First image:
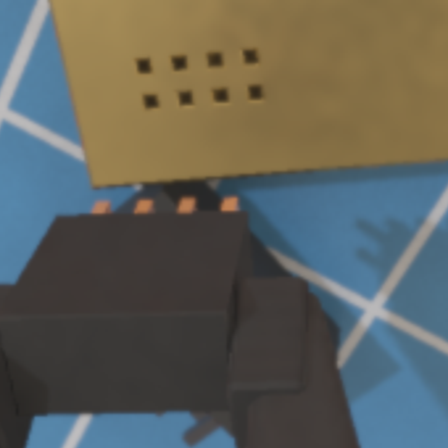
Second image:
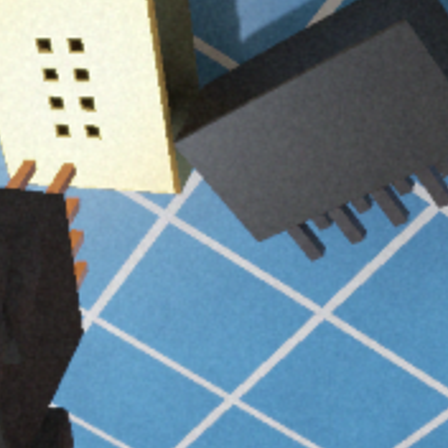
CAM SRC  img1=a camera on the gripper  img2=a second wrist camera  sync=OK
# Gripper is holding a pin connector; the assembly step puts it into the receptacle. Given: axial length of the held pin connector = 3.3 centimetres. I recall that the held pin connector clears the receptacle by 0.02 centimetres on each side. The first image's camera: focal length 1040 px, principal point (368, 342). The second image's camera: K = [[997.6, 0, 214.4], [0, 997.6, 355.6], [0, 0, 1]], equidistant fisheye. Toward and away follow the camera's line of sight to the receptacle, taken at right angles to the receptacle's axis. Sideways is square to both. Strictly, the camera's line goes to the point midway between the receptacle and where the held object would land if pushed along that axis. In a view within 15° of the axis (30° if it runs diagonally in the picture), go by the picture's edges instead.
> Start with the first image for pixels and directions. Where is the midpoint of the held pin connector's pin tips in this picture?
(170, 225)
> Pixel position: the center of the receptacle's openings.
(199, 80)
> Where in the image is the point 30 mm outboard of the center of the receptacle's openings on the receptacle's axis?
(157, 148)
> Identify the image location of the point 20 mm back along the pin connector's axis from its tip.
(142, 302)
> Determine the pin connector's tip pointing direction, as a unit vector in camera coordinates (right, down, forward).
[-0.02, -0.50, 0.86]
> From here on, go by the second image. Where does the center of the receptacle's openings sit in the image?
(68, 89)
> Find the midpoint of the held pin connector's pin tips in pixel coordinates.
(57, 216)
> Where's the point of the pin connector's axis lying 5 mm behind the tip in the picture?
(43, 240)
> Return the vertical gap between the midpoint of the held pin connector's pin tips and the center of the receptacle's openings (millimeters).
29
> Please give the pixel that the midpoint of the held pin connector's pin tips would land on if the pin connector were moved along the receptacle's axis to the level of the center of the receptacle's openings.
(130, 94)
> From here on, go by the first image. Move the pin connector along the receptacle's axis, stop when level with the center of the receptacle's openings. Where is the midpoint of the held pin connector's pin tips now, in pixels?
(207, 147)
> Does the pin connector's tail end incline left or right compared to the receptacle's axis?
Right
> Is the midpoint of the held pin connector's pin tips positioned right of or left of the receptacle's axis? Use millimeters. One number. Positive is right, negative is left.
5
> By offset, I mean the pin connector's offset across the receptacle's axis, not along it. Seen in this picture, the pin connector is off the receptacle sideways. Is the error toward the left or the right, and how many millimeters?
Toward the right, 5 mm
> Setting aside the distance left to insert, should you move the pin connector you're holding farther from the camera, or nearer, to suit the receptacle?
Nearer
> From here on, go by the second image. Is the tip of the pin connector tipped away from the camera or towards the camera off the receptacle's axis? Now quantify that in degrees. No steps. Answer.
2° away
